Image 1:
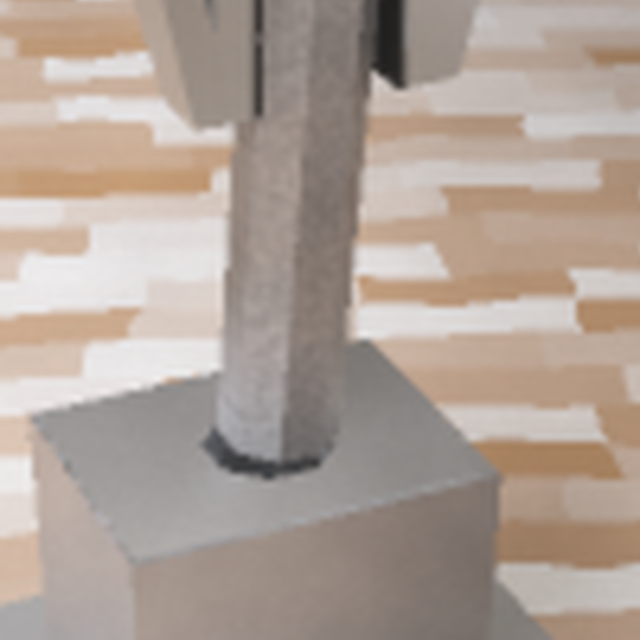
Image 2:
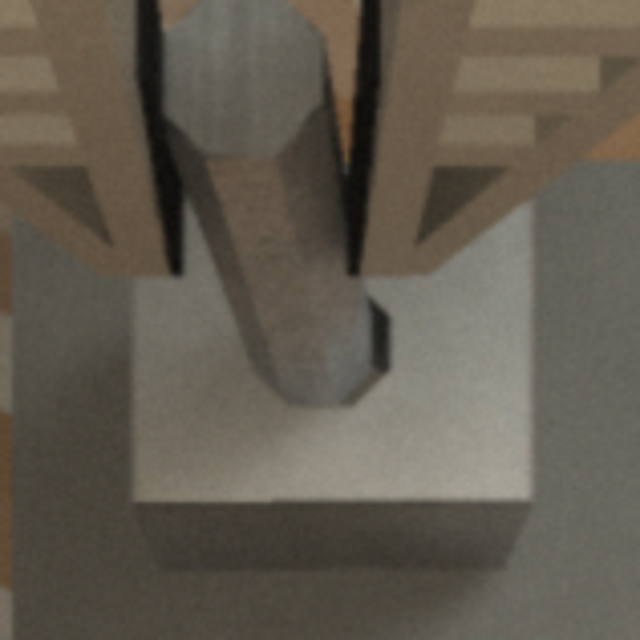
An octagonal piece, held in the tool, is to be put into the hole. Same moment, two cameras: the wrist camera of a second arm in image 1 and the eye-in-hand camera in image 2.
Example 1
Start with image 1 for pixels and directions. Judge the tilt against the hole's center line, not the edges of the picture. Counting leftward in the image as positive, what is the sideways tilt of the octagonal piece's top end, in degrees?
-3.7°
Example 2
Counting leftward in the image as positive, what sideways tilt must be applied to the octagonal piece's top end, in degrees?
3.7°
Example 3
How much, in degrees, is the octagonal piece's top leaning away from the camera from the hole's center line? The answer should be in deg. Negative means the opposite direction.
1.2
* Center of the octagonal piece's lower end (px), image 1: (277, 433)
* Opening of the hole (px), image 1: (268, 443)
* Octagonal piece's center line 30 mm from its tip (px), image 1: (303, 84)
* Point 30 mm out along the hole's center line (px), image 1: (267, 97)
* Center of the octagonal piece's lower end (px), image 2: (312, 347)
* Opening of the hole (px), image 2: (326, 343)
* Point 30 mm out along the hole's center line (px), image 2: (325, 214)
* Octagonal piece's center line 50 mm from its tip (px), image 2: (245, 93)
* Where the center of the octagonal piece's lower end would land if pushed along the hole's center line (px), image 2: (313, 349)
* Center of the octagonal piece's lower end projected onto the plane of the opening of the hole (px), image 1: (277, 438)
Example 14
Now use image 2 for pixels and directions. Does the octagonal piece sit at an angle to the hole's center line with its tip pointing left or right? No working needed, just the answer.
Right
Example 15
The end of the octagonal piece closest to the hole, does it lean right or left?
It leans right.
